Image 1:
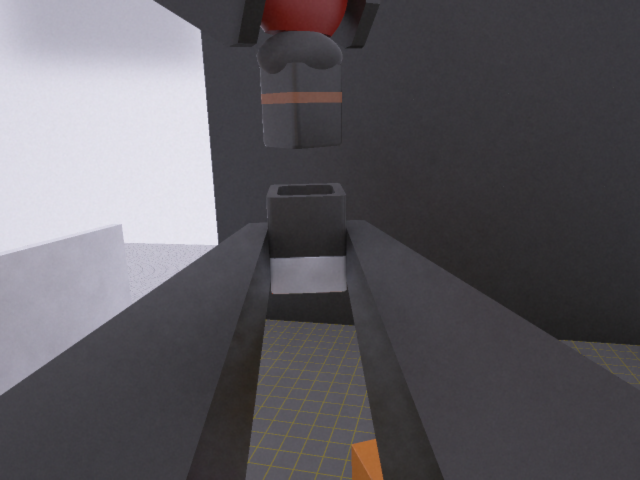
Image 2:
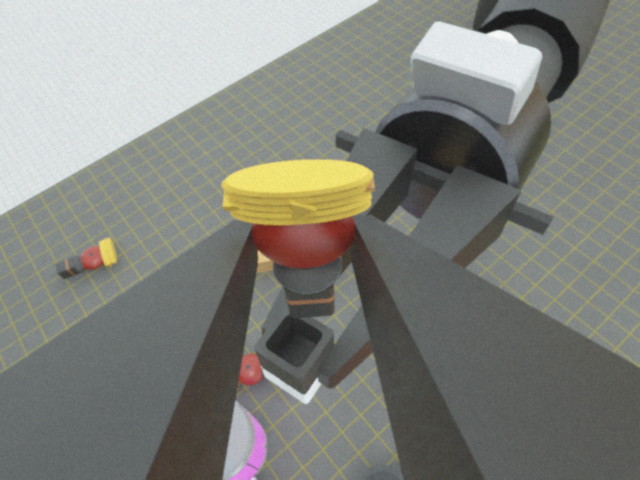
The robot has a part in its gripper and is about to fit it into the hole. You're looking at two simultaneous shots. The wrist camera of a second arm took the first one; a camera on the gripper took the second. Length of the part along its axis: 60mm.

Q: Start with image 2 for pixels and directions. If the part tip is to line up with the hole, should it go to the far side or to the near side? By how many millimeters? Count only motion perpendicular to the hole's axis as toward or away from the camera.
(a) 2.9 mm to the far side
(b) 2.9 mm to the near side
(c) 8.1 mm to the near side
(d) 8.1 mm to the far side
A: c
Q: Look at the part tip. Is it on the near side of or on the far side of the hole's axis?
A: Far side
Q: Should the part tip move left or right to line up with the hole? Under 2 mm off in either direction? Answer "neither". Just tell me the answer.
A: Left
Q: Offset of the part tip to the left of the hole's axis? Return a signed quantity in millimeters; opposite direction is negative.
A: -8.4
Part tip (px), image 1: [302, 145]
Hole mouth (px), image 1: [305, 189]
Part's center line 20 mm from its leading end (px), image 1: [300, 61]
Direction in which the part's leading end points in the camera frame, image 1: [0.02, 0.96, 0.28]
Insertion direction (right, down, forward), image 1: [0.02, 0.96, 0.28]
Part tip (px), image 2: [311, 297]
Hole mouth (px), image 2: [294, 339]
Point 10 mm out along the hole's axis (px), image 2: [291, 327]
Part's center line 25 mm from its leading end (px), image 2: [306, 257]
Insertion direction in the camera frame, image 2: [0.04, 0.59, 0.80]
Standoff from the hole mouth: 13.4 mm
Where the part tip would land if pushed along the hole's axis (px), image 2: [313, 315]
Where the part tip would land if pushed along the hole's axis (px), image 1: [304, 197]
